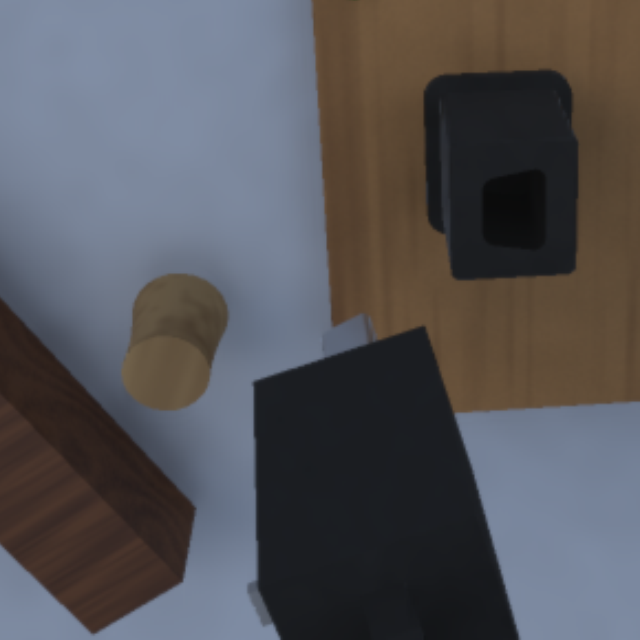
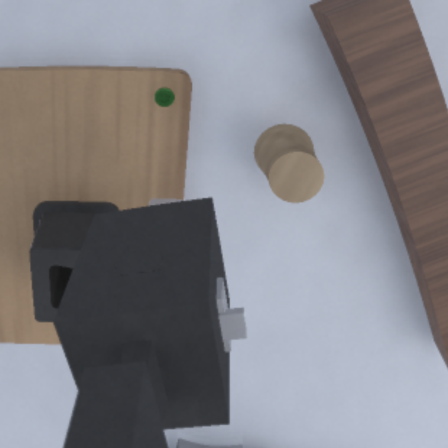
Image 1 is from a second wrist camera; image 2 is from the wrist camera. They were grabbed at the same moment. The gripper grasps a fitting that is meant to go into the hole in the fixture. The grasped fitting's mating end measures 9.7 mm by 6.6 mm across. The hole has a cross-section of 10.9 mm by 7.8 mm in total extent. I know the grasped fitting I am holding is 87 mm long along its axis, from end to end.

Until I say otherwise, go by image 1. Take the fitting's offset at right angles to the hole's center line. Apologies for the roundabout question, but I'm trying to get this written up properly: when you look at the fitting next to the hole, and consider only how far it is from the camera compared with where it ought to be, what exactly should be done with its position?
Move it closer to the camera
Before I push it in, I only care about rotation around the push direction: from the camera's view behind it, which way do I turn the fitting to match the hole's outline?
Clockwise
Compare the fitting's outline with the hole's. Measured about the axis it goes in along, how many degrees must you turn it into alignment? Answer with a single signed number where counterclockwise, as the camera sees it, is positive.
-14 degrees
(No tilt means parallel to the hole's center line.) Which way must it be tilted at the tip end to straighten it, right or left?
right
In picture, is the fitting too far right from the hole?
No
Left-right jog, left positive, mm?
-21.7 mm
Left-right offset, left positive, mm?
21.7 mm
